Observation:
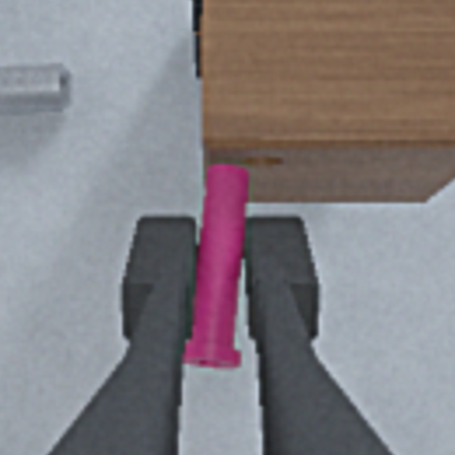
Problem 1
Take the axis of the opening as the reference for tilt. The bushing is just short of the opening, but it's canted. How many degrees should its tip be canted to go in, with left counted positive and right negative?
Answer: +5°
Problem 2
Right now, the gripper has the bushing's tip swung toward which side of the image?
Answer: Right
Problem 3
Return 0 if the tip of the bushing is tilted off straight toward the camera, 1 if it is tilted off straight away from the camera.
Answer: 1
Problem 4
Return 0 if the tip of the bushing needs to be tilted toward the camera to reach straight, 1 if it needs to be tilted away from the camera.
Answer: 0
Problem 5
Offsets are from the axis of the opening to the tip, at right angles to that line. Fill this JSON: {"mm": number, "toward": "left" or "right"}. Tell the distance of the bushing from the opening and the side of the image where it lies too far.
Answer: {"mm": 5.3, "toward": "left"}
